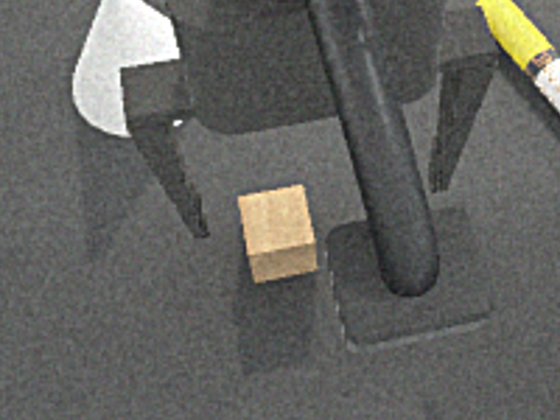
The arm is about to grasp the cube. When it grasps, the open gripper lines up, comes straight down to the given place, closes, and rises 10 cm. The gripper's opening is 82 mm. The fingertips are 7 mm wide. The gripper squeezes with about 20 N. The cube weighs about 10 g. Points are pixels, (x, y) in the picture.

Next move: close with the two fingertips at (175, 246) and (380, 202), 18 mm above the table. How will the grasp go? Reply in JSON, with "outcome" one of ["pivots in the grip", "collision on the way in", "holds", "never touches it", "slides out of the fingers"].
{"outcome": "holds"}
